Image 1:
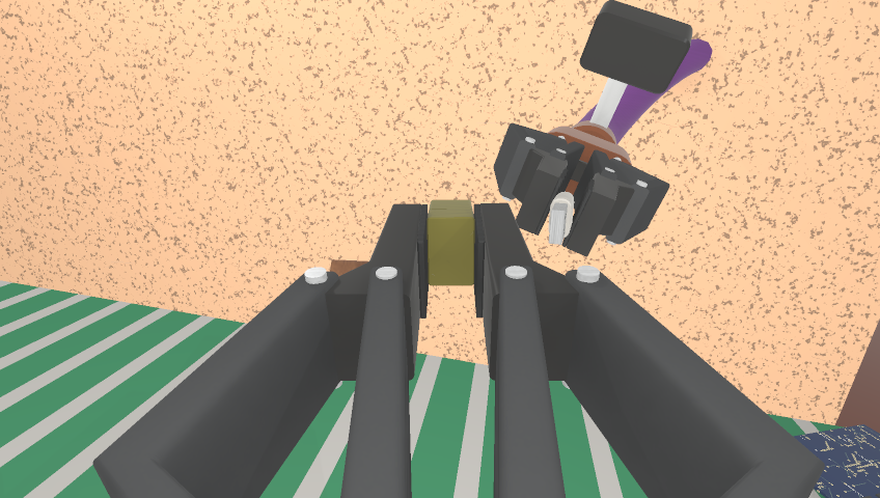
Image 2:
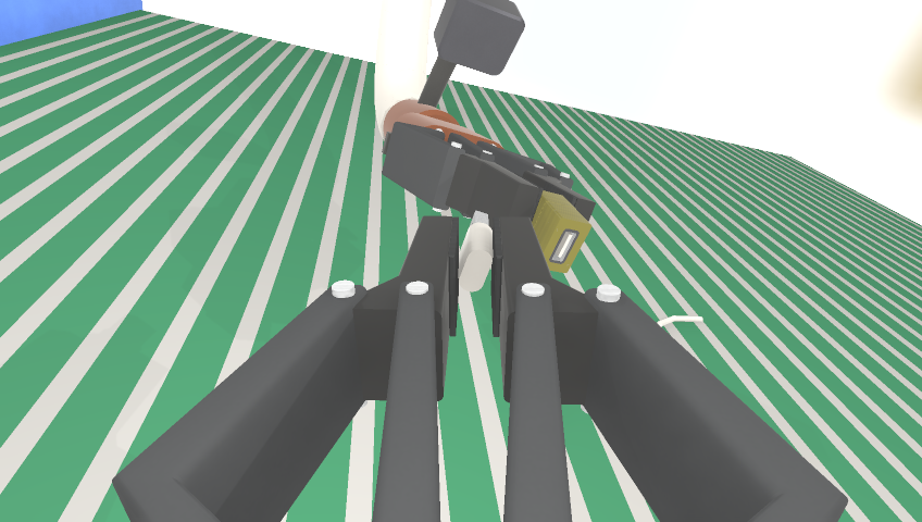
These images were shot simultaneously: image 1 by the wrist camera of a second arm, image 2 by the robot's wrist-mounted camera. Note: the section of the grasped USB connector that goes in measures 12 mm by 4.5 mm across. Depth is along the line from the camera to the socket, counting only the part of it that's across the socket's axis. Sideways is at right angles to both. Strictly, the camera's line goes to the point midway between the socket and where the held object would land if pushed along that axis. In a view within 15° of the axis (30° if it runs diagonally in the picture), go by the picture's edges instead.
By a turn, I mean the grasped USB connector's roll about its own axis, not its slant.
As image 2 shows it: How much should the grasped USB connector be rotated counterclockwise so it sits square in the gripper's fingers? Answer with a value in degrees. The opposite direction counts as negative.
18
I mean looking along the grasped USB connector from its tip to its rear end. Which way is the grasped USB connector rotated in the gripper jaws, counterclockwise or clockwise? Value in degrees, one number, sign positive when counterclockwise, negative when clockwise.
18
